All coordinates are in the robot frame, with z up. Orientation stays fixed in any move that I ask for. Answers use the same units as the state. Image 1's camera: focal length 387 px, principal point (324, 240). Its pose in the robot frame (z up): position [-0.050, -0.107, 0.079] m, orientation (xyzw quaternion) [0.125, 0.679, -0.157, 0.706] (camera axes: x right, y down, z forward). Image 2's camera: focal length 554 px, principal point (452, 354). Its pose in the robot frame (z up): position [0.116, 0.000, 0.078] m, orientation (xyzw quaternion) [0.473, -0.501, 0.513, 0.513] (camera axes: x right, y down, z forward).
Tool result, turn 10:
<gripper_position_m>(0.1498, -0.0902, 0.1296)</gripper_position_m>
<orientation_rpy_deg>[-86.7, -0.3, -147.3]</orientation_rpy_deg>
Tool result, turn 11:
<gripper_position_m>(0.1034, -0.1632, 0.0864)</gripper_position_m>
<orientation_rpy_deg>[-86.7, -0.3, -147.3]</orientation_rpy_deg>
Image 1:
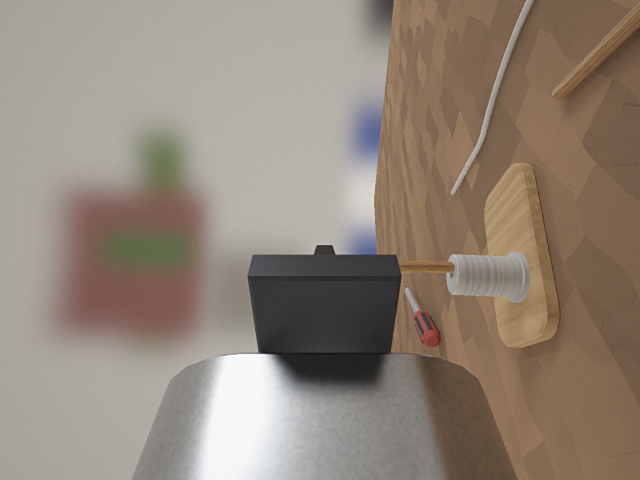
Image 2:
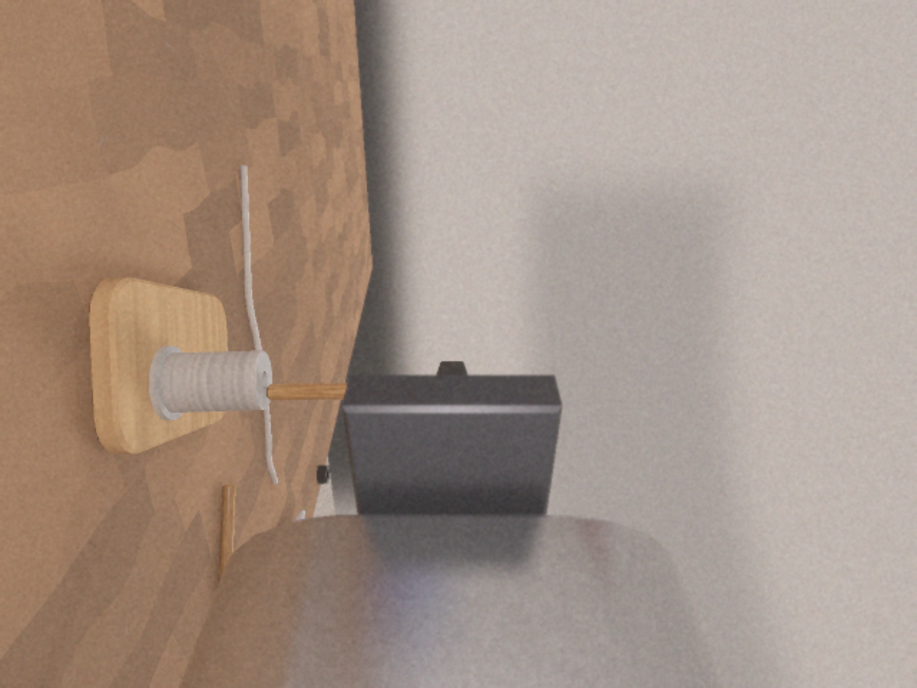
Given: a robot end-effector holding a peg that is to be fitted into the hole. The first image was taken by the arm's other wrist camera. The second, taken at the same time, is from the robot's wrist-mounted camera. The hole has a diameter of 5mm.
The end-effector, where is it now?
(0.1034, -0.1632, 0.0864)
